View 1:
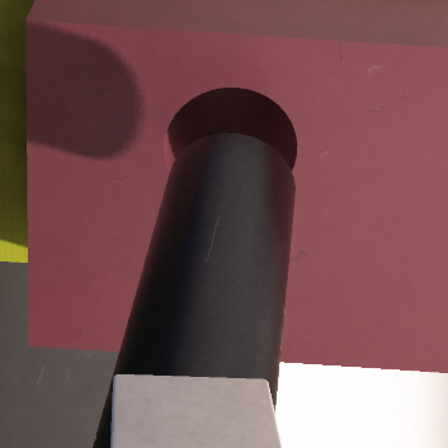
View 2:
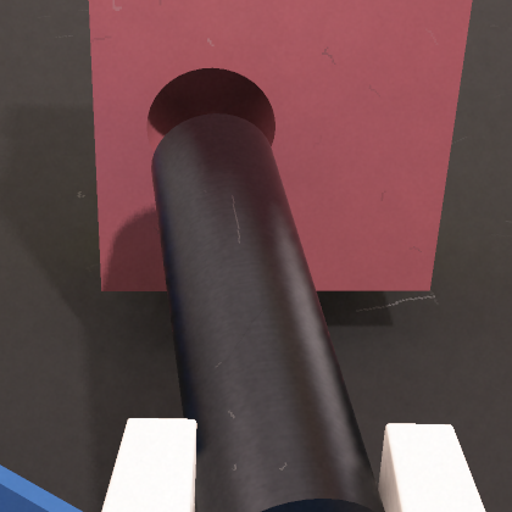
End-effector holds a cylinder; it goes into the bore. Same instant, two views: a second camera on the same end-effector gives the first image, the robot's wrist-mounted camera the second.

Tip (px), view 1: x=231, y=188
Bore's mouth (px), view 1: x=230, y=149
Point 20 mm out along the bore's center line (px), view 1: x=233, y=212
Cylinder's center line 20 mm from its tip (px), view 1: x=215, y=274
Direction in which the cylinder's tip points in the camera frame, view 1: [0.14, -0.56, 0.81]
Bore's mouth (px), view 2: x=211, y=128
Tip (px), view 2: x=212, y=166
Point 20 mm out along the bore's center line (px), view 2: x=213, y=189
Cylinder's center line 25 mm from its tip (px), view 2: x=237, y=276
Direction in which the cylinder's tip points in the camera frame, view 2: [-0.17, -0.58, 0.80]
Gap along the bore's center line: 12.9 mm
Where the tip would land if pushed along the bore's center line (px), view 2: x=211, y=128
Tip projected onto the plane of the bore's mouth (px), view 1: x=229, y=149

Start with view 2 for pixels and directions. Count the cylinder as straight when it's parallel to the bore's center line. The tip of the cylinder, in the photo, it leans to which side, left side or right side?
left

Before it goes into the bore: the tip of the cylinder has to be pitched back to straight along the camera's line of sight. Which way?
Away from the lens

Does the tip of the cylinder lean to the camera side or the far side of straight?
It leans to the camera side, by 7°.
